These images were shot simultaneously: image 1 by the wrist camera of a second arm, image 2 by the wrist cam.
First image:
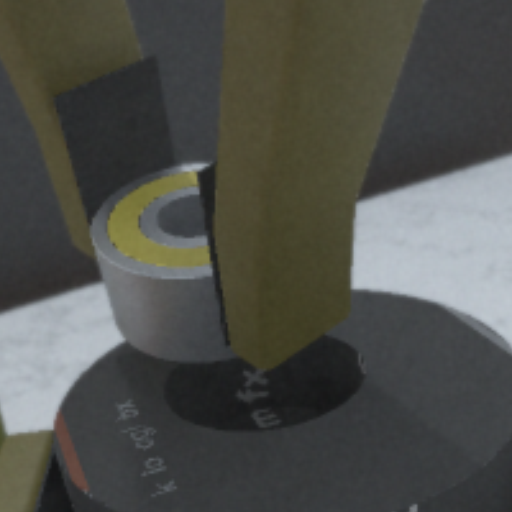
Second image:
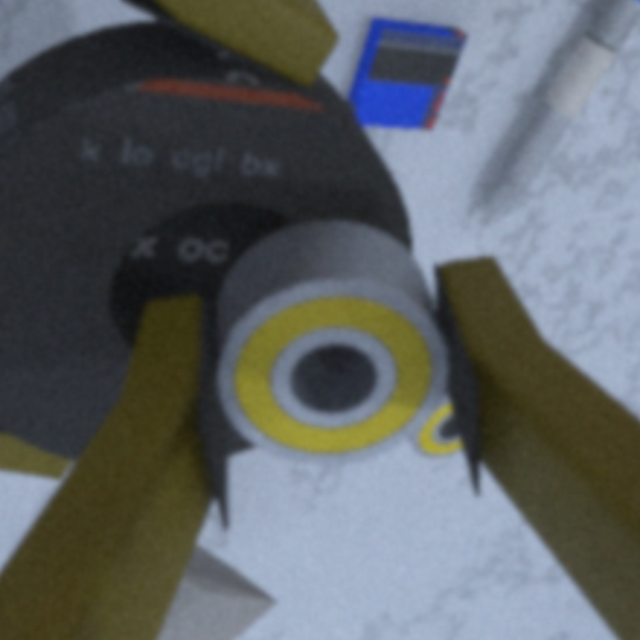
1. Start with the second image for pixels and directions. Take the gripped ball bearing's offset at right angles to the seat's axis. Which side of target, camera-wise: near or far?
Far.
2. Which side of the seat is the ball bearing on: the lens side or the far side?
the far side
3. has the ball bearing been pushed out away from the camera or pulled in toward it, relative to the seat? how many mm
pushed out away from the camera, 4.2 mm
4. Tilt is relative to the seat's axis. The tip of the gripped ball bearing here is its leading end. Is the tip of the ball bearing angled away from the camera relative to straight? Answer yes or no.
yes
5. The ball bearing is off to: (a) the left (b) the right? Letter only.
b
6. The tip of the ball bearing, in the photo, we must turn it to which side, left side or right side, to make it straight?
left
